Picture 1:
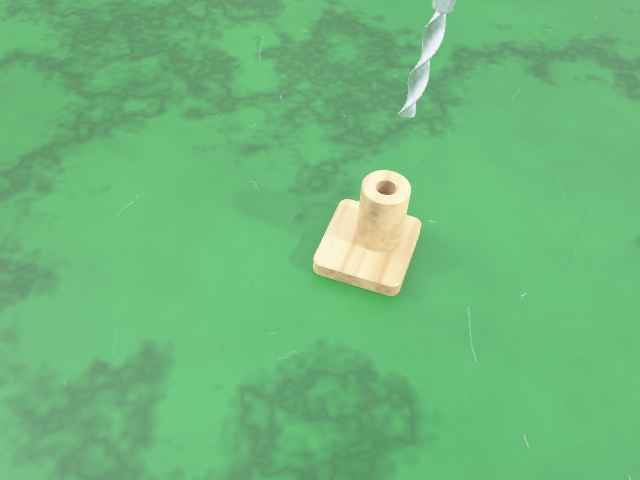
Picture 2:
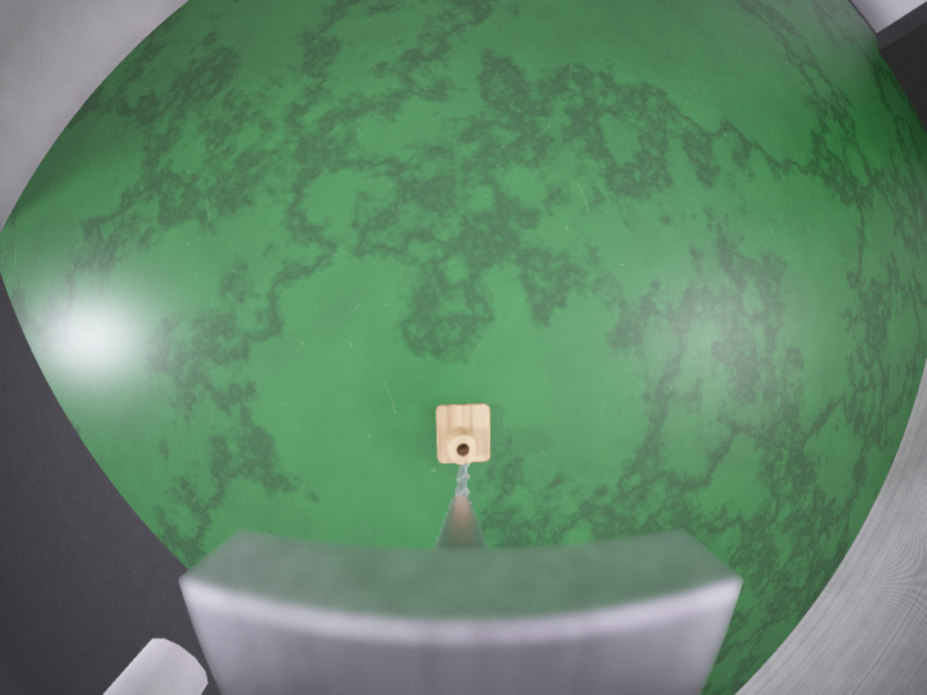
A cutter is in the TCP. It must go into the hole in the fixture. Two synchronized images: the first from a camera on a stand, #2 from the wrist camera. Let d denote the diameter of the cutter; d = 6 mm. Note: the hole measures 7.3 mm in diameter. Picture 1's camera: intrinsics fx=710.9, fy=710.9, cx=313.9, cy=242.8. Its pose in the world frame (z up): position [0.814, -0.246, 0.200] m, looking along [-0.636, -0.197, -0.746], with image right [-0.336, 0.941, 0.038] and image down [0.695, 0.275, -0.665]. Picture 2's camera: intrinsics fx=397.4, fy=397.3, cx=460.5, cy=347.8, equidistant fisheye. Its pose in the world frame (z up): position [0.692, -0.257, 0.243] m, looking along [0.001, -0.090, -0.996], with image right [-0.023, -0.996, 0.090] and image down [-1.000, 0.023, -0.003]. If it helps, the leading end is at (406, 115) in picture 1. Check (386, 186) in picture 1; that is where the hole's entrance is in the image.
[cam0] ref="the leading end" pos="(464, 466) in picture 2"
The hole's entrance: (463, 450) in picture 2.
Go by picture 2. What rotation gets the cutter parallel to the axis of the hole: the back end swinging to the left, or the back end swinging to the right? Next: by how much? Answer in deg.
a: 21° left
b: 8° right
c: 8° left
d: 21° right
b
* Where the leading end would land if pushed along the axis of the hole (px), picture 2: (458, 449)
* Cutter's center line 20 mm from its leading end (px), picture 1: (425, 58)
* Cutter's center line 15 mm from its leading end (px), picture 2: (463, 479)
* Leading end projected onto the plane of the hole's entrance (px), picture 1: (393, 188)
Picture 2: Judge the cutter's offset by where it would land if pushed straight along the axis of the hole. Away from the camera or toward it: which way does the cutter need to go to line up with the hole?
away
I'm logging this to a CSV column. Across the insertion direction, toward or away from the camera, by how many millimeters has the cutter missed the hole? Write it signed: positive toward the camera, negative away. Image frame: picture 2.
1.2
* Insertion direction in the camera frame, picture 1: [-0.04, 0.66, 0.75]
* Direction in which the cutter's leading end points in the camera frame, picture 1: [-0.18, 0.70, 0.69]
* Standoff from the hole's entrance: 31.6 mm
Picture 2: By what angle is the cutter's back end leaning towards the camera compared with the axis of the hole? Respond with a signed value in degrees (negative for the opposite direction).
-4
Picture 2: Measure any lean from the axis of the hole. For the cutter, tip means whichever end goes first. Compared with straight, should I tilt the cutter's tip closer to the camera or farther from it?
Farther from the camera.
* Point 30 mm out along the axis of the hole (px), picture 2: (469, 465)
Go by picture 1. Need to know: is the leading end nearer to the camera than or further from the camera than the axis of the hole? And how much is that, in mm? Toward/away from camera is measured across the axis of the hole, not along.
0.8 mm nearer
